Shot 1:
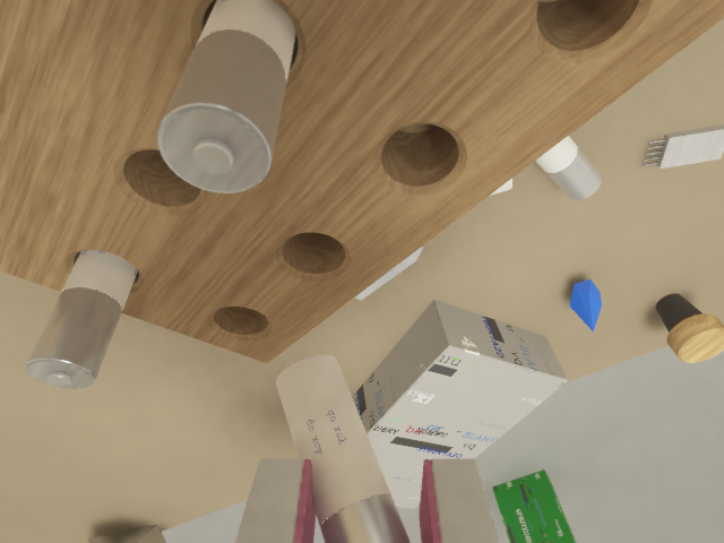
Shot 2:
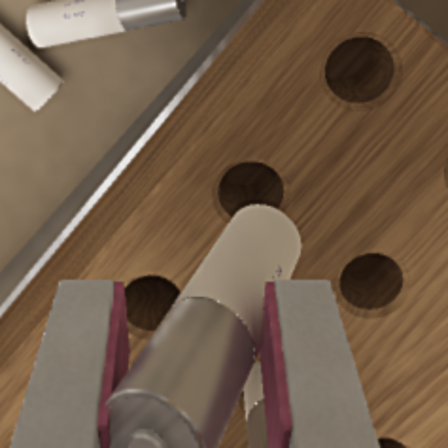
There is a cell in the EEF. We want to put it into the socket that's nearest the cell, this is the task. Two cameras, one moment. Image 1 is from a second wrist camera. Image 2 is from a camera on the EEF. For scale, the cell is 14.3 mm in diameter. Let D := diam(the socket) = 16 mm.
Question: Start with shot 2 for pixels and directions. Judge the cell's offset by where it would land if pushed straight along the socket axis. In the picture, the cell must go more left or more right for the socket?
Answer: More left
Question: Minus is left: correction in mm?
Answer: -1.0 mm
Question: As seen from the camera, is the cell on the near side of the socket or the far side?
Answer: near
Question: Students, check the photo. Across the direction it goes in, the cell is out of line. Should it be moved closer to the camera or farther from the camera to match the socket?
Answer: Farther
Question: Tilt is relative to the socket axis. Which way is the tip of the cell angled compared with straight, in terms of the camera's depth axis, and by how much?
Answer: Away from the camera, 5°
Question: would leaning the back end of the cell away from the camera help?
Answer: yes
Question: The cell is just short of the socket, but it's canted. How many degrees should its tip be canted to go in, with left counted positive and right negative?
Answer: +21°
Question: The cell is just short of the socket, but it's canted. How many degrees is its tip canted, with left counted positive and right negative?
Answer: -21°
